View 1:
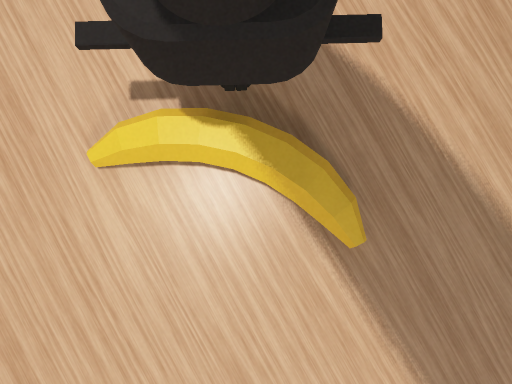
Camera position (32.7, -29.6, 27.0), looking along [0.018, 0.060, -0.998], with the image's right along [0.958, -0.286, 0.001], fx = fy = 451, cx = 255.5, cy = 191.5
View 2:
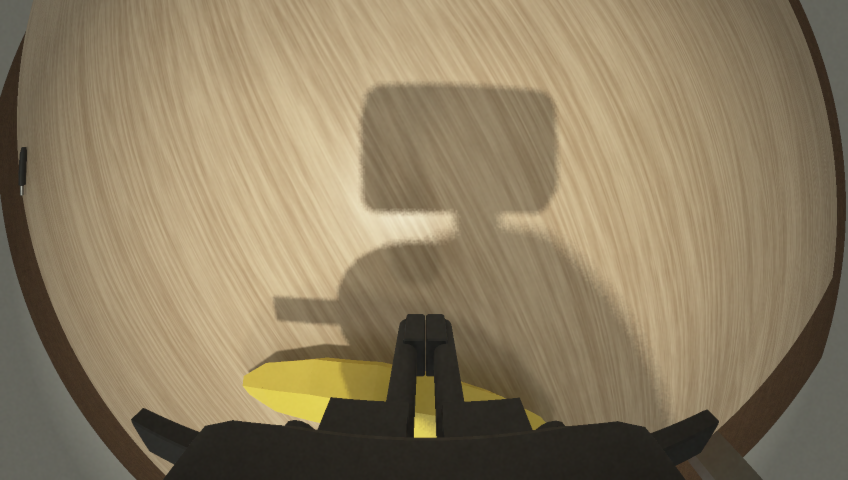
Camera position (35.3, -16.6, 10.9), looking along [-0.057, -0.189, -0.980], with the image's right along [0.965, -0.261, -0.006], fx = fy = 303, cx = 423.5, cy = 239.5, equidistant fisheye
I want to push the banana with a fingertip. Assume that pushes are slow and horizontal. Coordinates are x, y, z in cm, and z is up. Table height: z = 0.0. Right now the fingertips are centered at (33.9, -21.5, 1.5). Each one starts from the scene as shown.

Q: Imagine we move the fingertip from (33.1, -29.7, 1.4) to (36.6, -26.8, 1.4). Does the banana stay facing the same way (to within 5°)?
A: No.

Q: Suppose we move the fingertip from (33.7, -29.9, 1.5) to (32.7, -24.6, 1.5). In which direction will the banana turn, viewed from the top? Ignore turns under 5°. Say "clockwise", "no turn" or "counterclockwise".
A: counterclockwise

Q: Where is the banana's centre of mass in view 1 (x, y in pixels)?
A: (237, 156)

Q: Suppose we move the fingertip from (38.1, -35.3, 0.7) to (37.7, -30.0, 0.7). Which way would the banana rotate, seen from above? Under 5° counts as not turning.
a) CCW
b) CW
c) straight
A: a

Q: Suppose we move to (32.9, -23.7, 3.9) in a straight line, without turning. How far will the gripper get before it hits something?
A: All the way
